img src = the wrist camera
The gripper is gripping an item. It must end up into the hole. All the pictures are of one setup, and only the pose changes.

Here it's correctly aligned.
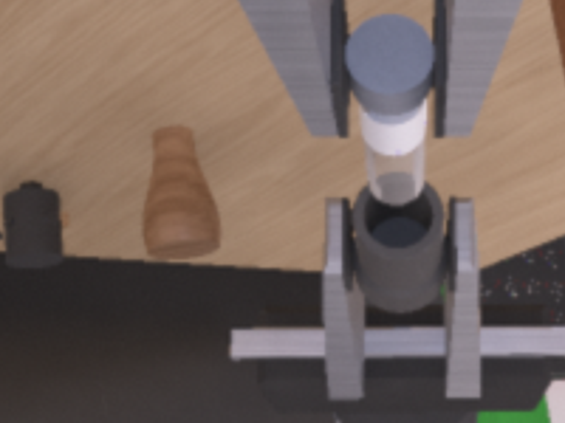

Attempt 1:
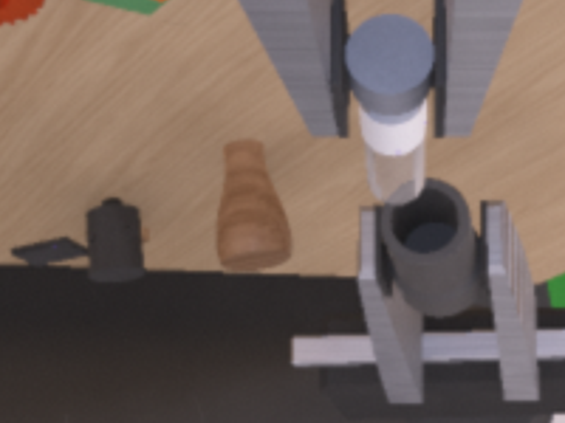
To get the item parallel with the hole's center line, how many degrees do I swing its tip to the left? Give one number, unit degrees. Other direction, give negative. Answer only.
-5
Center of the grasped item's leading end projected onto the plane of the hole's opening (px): (410, 220)

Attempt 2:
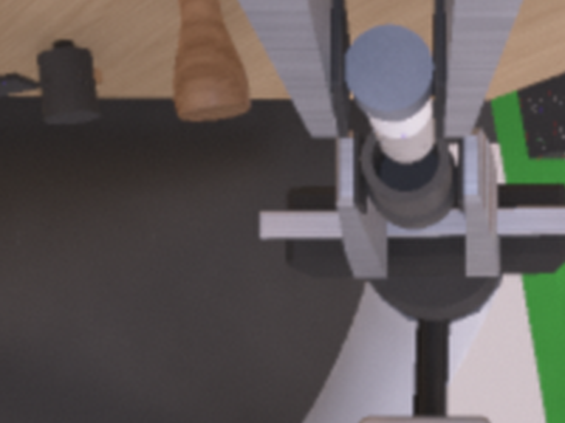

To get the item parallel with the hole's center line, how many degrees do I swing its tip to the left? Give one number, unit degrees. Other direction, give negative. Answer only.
0
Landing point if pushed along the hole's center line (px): (412, 158)
